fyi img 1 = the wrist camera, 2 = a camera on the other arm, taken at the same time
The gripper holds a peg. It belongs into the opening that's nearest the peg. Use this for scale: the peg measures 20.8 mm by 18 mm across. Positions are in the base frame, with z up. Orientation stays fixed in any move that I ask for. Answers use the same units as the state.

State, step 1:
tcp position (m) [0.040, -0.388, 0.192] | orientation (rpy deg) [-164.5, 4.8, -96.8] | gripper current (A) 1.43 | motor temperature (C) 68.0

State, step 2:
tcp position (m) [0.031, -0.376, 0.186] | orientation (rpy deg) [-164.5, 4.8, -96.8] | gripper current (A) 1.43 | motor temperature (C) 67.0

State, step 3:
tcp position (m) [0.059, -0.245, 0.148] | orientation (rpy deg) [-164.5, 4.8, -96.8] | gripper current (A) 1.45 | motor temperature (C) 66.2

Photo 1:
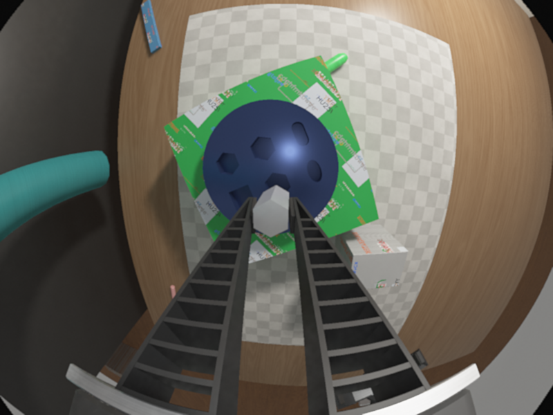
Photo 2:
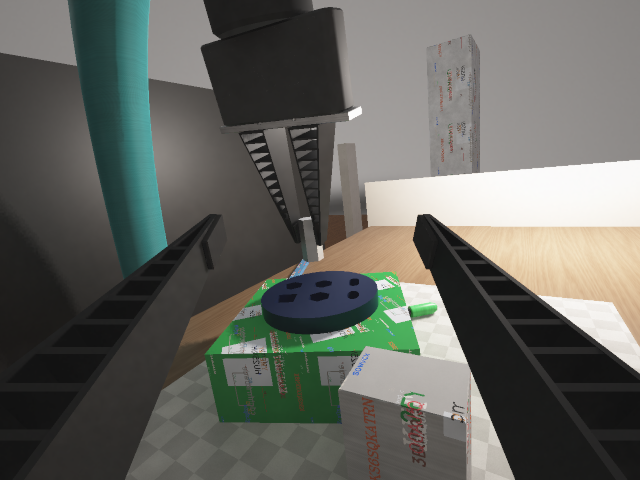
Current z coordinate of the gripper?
0.148
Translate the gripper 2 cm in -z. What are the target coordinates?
[0.059, -0.245, 0.128]
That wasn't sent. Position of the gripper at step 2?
[0.031, -0.376, 0.186]
